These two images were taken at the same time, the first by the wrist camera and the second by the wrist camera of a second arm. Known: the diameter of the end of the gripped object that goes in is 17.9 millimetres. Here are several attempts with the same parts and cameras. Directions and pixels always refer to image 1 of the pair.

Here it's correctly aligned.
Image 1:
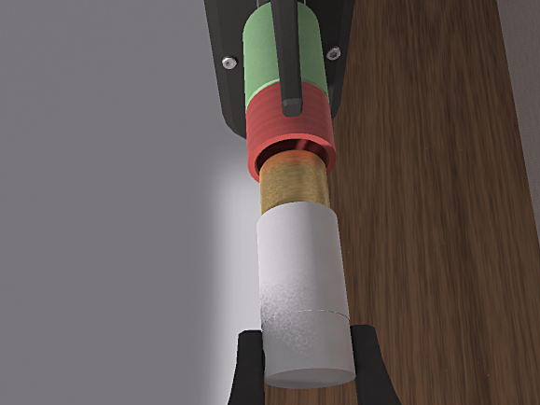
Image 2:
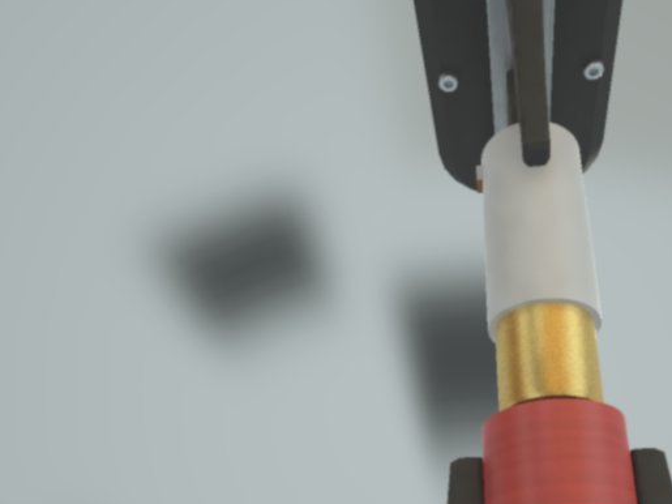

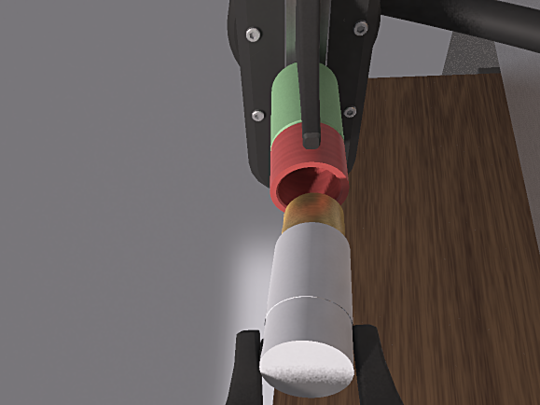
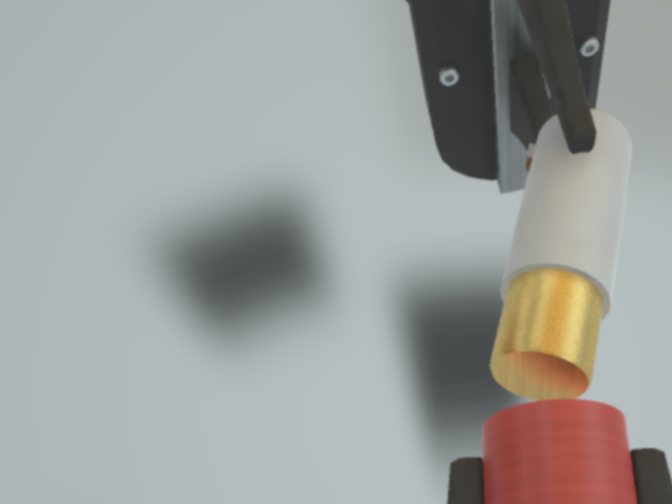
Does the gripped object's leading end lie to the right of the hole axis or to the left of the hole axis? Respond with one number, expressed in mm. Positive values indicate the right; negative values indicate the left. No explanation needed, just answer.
1.0

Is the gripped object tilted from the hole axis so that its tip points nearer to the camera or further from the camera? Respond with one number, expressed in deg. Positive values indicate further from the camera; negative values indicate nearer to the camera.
13.9

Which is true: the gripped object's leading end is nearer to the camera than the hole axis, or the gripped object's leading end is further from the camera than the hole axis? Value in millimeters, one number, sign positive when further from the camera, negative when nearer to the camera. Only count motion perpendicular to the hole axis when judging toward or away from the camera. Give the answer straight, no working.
1.7
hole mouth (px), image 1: (309, 191)
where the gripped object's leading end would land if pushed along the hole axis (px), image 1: (312, 195)
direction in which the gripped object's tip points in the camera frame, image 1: [0.14, -0.68, 0.72]

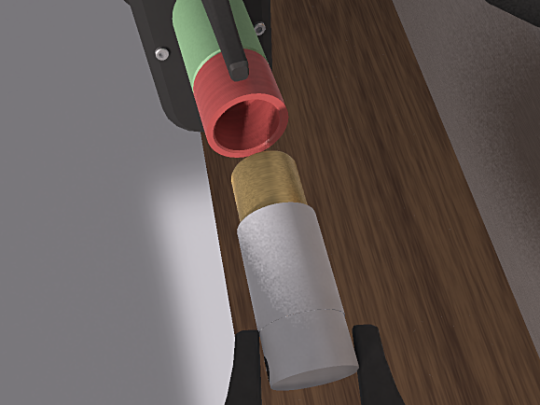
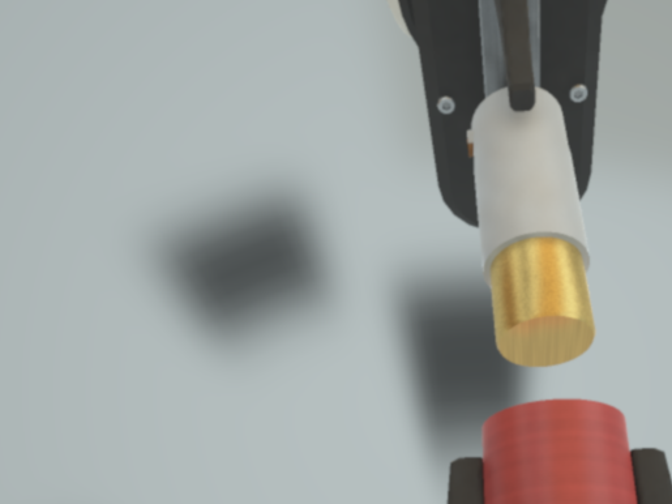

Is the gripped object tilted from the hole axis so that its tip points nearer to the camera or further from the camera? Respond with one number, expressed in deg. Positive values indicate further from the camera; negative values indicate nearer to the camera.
-1.4

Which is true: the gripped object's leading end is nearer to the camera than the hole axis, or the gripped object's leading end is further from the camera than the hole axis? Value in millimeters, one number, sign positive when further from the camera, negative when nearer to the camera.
-0.1
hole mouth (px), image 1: (247, 127)
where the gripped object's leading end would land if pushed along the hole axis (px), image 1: (247, 127)
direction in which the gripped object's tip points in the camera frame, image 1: [-0.18, -0.90, 0.40]

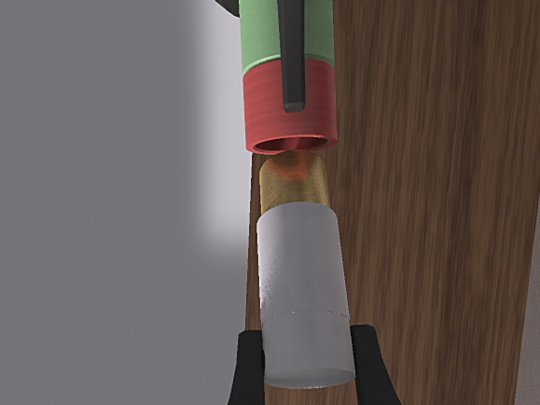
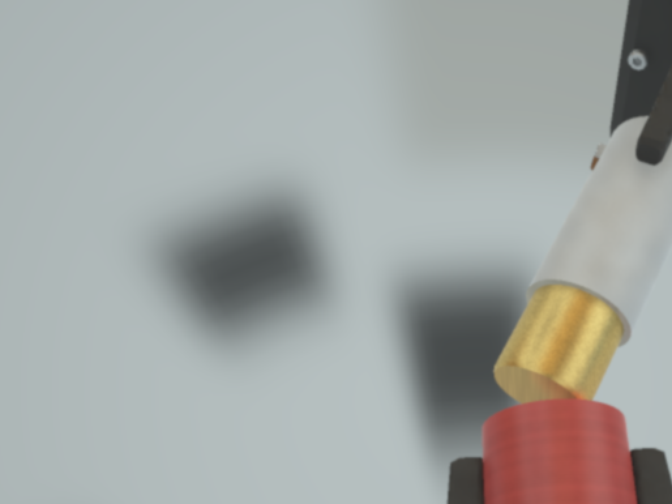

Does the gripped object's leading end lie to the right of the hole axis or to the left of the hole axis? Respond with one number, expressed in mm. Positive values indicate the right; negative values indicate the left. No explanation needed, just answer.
0.0

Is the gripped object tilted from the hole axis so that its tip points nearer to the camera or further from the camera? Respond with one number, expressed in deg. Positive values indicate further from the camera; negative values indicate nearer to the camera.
28.5

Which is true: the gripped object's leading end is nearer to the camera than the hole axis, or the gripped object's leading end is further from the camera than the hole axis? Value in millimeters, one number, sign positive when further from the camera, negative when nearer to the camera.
2.1
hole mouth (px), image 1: (291, 145)
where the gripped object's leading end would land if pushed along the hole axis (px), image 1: (291, 147)
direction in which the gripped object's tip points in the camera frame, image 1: [-0.02, -0.91, 0.42]
